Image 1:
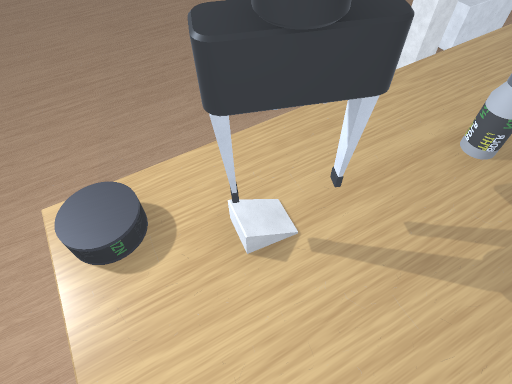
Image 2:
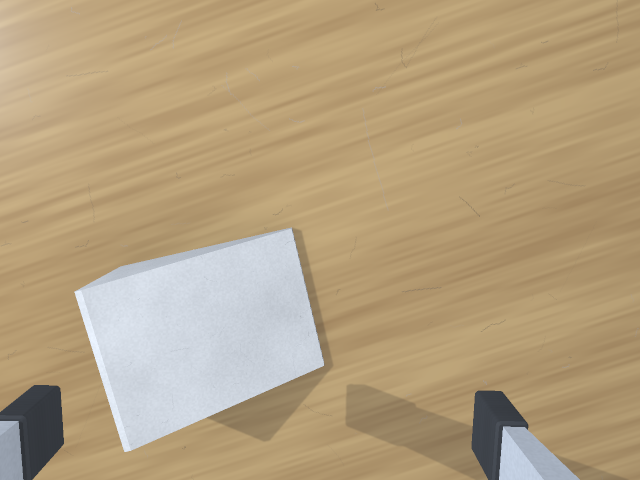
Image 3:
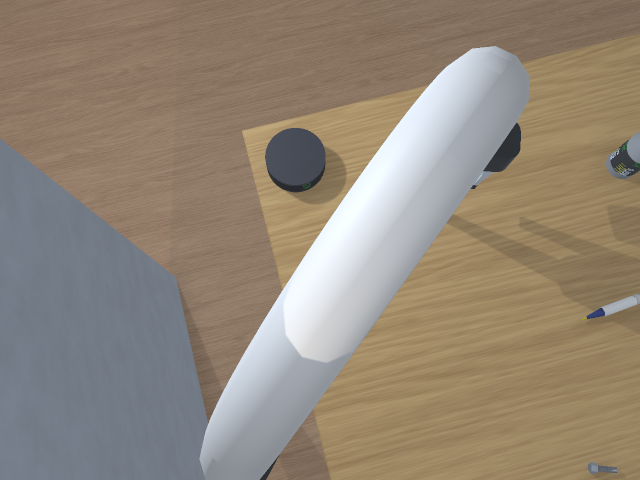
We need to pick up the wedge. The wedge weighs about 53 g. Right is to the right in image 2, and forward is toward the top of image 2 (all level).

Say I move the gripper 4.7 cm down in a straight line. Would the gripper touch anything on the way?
Yes
